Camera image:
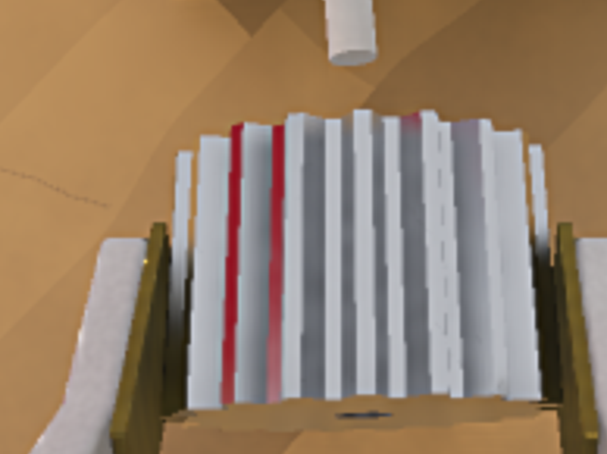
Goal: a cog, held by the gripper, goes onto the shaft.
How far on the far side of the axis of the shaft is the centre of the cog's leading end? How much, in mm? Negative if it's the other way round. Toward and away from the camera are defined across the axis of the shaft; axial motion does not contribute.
-1.2
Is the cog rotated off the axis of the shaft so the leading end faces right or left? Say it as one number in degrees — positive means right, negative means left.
4
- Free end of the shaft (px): (353, 58)
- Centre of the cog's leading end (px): (360, 162)
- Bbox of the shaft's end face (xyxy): [329, 49, 376, 65]
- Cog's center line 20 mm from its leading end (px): (363, 382)
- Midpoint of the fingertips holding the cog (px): (363, 274)
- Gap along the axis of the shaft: 11.2 mm
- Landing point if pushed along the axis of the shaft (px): (350, 54)
